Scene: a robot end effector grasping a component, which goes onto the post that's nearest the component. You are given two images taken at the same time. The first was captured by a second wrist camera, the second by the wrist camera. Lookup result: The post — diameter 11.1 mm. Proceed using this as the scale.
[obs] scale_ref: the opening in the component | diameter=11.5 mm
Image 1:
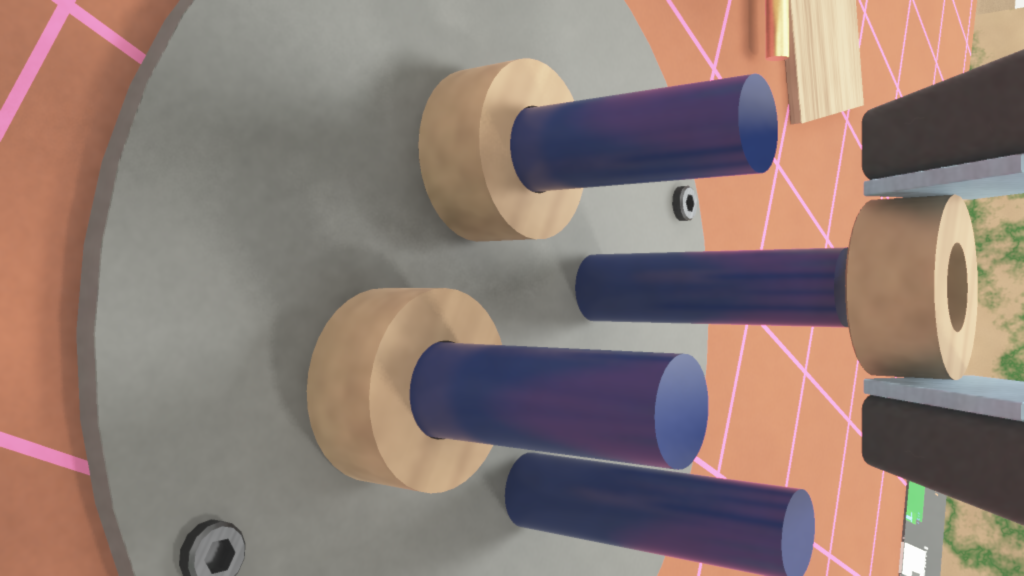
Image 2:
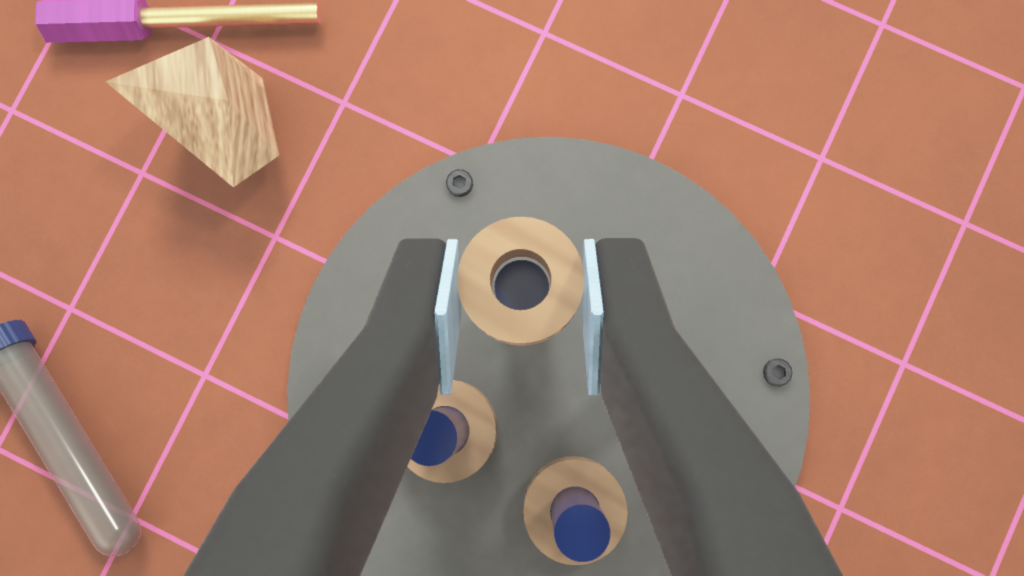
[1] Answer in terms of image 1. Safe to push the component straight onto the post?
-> Yes. It's lined up and straight, so guide it straight on.
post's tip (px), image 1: [847, 287]
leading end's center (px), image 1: [873, 287]
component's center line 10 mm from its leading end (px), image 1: [953, 287]
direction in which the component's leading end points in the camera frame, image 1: [-0.79, 0.00, 0.62]
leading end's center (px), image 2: [521, 285]
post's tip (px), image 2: [521, 286]
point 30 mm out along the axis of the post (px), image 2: [519, 267]
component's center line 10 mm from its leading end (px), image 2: [520, 279]
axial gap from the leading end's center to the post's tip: 3.5 mm
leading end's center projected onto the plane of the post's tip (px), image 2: [521, 287]
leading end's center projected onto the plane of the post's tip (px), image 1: [847, 287]
